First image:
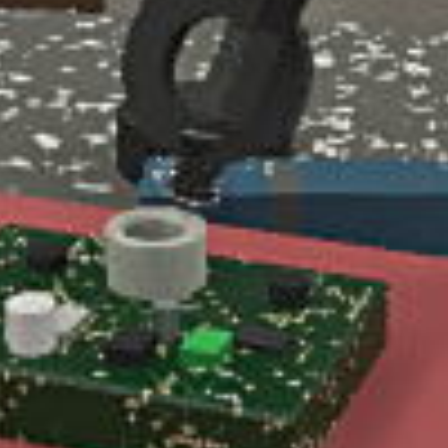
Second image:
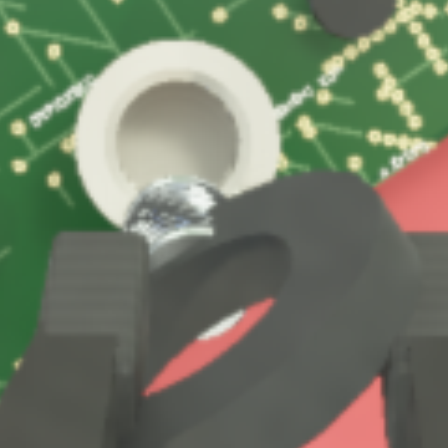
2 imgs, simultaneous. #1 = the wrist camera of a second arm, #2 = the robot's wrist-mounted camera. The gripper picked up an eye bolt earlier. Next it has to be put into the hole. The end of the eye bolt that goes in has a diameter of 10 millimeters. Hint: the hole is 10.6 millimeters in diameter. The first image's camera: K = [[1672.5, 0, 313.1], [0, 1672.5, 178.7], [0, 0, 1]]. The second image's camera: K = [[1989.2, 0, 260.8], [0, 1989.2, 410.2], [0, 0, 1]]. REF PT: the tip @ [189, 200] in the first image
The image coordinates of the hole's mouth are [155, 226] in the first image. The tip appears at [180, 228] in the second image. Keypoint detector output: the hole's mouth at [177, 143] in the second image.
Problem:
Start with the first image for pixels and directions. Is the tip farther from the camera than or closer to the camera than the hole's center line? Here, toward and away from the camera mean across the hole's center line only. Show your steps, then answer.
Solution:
Tip at [189, 200], hole at [155, 226]
Gap along the axis ≈ 3.3 mm
Pushed straight in, it lands at [189, 217]
Its miss has a component of 8.7 px farther from the camera
Scale that way ≈ 2.27 px/mm
Offset = 8.7 / 2.27 = 3.8 mm
Answer: farther
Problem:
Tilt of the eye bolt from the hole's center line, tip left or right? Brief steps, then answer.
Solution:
Tip at [189, 200]
30 mm back along its center line: [225, 29]
If it were straight, that would be at [187, 32]
The difference has a component of 39.3 px right
At about 5.96 px/mm, that's 39.3 / 5.96 = 6.6 mm
Its rear end leans asin(6.6 / 30) = 13° that way, so its tip points left
Answer: left
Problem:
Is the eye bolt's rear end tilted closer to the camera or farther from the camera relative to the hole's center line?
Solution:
farther
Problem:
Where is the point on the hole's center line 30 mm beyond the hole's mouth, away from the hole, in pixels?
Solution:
[152, 59]
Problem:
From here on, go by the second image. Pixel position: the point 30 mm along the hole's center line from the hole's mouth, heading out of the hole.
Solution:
[187, 154]
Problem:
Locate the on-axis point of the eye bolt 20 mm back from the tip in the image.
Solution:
[204, 327]
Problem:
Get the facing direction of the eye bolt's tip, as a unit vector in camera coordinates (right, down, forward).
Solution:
[-0.13, -0.45, 0.88]
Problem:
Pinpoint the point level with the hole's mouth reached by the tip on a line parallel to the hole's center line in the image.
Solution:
[179, 225]
